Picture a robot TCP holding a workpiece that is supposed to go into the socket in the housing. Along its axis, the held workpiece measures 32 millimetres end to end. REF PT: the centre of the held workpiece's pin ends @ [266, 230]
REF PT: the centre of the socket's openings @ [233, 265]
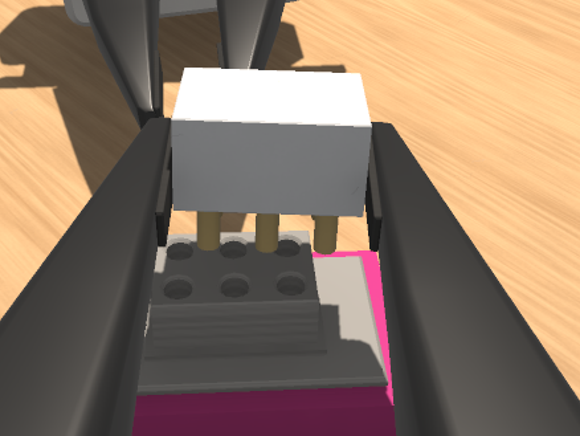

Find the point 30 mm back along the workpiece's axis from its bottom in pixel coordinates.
[271, 102]

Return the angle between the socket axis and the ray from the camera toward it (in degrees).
48 deg

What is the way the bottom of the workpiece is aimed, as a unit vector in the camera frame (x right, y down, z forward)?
[-0.04, 0.90, 0.44]

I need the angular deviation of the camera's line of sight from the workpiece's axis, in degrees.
57 deg

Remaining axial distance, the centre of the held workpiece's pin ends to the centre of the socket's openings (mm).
9.5 mm

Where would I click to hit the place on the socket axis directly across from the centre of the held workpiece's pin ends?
[233, 232]

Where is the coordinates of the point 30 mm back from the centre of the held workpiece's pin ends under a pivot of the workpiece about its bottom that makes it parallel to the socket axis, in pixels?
[268, 111]

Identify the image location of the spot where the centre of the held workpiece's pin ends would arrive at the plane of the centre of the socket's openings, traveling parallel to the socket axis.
[266, 263]

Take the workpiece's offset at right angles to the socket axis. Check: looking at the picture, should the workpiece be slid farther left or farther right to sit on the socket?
Farther left

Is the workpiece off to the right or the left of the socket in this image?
The right

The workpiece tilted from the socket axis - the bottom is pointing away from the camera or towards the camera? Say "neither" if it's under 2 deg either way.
towards

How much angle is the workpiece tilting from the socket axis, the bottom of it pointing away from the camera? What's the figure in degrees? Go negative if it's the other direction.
-7

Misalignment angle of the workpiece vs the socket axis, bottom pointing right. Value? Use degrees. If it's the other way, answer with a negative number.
-1

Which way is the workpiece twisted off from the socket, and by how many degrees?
Clockwise, 4°

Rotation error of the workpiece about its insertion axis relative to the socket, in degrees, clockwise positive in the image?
+4
